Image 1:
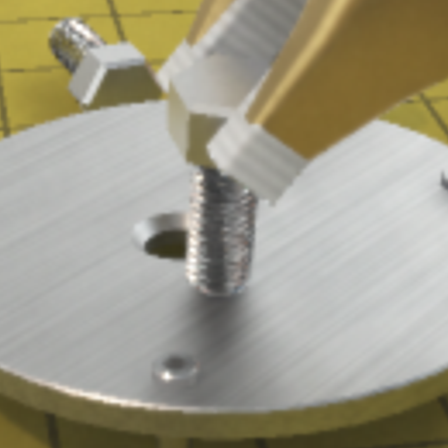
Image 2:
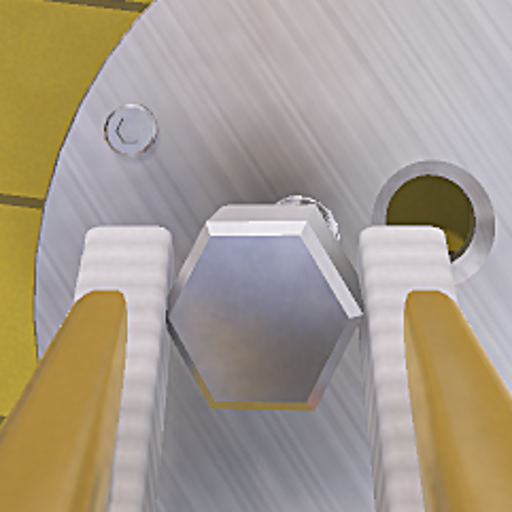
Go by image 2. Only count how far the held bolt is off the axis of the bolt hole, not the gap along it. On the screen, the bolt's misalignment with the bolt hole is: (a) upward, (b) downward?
(b) downward
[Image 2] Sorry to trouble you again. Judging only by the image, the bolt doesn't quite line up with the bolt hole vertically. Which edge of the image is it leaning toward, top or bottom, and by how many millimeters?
Bottom, 1.2 mm
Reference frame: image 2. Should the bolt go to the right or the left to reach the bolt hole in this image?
The right
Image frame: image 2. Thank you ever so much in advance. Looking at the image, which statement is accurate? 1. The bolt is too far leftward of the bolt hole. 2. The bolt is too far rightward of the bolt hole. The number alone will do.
1
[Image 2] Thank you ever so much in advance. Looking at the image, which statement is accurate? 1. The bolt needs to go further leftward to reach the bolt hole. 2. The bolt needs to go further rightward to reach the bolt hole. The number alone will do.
2
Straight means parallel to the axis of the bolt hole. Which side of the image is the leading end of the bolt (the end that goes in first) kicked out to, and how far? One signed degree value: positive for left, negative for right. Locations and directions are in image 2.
-8.2°
